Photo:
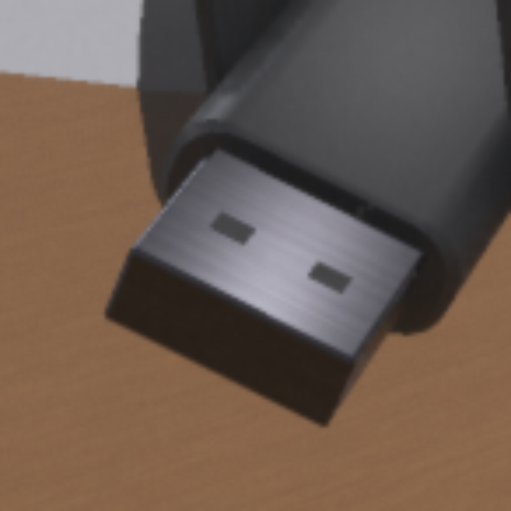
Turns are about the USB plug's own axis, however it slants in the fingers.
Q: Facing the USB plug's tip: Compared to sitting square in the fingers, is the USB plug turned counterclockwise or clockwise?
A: clockwise
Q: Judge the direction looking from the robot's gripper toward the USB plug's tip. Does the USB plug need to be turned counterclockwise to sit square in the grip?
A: no
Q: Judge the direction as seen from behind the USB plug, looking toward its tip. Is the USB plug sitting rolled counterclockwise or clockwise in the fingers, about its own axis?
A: counterclockwise
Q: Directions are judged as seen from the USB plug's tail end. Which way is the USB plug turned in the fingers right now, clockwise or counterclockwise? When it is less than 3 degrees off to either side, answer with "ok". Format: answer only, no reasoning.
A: counterclockwise
